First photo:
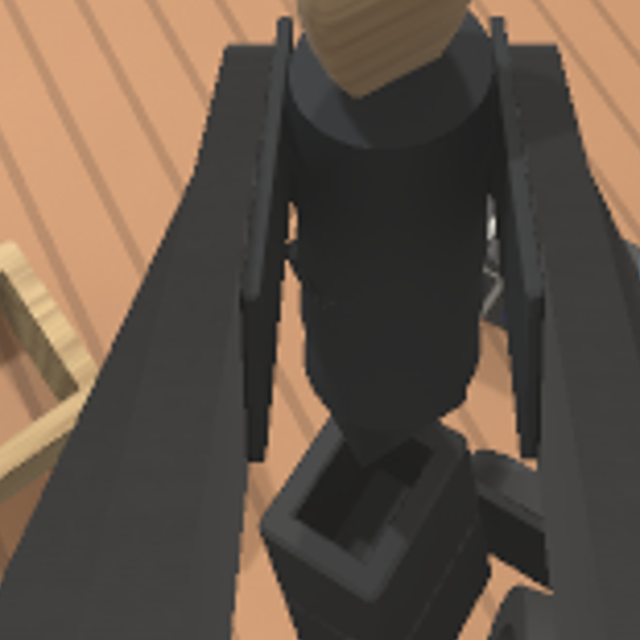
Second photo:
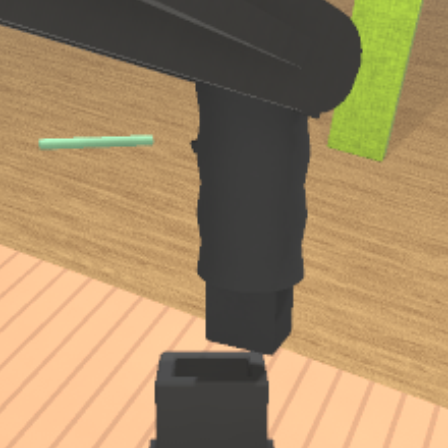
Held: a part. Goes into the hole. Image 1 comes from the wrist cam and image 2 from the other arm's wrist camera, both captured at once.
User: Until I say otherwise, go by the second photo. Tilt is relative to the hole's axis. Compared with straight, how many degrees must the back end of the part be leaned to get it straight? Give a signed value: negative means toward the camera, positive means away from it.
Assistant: +8°

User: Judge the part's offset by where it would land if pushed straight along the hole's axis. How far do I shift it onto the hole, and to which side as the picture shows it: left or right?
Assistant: 5.0 mm to the left

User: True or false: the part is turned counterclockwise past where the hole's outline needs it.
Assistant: False

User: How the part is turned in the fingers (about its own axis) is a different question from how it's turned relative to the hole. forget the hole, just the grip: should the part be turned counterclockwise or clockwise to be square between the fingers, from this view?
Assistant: clockwise
